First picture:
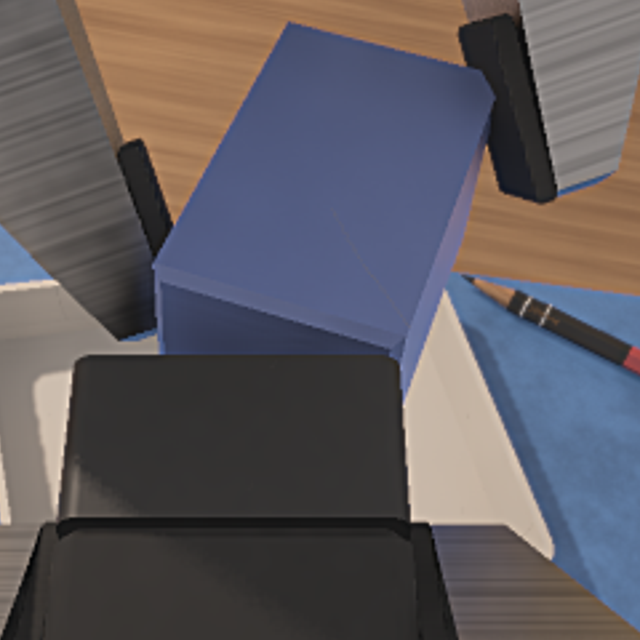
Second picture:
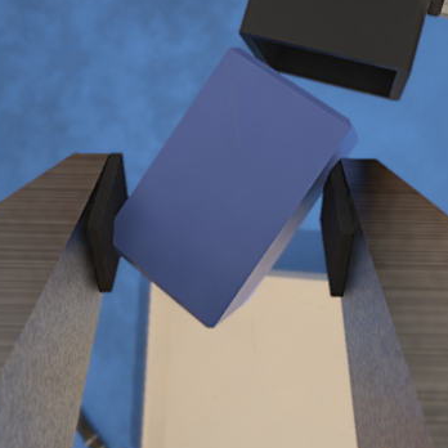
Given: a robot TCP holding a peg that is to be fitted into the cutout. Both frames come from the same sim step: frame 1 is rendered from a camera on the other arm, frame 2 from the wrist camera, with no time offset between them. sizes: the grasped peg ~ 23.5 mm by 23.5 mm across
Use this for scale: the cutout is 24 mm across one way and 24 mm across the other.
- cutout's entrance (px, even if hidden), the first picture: (240, 443)
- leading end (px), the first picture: (268, 388)
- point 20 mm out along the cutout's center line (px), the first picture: (243, 280)
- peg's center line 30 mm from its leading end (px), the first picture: (359, 184)
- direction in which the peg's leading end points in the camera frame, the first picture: [-0.33, 0.77, -0.54]
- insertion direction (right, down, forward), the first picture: [0.00, 0.85, -0.53]
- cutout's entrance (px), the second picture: (325, 70)
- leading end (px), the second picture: (302, 92)
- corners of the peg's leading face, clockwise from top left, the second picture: (239, 47), (349, 119), (357, 132), (266, 72)
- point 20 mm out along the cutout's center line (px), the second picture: (295, 178)
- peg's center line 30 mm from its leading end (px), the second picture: (207, 232)
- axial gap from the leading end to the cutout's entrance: 5.3 mm
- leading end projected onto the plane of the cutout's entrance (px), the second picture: (310, 64)
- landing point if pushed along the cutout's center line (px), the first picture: (268, 434)
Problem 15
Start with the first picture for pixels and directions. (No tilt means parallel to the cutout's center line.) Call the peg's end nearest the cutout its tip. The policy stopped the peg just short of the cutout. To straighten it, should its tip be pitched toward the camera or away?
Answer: Its tip should be pitched away from the camera.
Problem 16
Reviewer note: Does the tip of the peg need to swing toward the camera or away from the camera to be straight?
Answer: The tip needs to swing 3° away from the camera.
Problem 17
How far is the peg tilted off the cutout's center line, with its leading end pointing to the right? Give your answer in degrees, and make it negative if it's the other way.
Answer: -19
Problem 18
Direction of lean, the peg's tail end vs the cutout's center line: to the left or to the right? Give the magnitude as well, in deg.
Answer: right, 19°
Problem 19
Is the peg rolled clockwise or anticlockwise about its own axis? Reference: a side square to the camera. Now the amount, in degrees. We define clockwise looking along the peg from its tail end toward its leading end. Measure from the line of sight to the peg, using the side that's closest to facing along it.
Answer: clockwise, 12°
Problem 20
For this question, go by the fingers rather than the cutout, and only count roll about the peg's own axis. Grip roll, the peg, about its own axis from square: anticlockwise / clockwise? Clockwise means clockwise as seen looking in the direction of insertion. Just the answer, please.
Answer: anticlockwise
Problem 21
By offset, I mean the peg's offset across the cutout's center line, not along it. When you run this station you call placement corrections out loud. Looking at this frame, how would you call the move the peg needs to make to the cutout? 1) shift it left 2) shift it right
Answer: 1
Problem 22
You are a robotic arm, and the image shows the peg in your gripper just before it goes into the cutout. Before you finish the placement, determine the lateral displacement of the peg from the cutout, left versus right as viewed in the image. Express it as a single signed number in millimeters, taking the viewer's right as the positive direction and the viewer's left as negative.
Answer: +2.6 mm
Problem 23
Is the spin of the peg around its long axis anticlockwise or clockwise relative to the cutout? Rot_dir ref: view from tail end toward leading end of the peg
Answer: anticlockwise
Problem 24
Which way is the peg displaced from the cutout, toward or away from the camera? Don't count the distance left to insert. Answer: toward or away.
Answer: toward
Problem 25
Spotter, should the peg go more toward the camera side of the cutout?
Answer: No
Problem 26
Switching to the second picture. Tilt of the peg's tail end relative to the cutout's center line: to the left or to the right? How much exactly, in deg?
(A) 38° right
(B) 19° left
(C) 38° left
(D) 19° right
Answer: B
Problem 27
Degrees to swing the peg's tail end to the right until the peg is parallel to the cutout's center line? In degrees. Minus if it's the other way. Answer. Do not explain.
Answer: 19
